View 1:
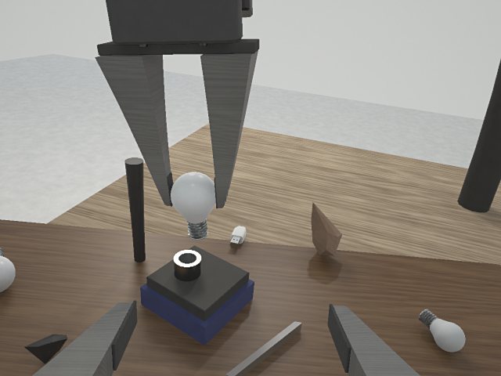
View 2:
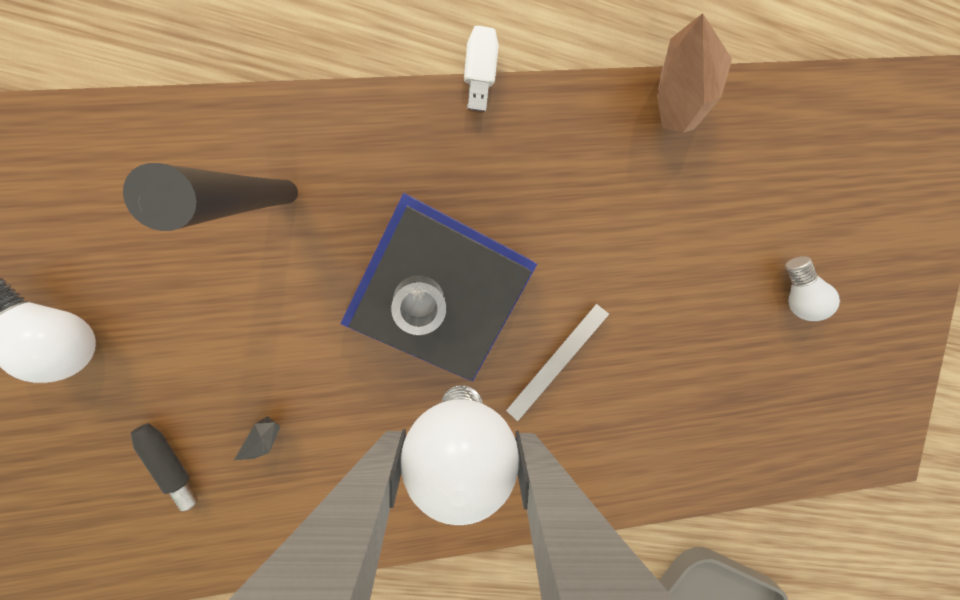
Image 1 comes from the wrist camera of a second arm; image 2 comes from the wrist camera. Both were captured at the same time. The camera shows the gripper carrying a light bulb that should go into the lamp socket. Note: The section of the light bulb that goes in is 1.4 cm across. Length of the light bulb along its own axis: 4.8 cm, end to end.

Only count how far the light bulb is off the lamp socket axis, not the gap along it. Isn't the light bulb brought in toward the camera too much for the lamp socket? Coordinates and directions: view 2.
No
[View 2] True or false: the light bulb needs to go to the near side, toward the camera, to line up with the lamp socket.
True
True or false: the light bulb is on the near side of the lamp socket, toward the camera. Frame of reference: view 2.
False
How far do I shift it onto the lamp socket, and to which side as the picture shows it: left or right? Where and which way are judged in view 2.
11.2 mm to the left
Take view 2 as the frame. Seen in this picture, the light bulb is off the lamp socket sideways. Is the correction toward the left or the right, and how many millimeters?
Toward the left, 11.2 mm
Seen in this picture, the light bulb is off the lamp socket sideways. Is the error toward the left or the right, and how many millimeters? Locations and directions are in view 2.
Toward the right, 11.2 mm
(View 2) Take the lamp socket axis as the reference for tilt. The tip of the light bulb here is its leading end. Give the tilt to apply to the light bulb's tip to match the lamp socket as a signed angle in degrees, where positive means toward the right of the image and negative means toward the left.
-6°
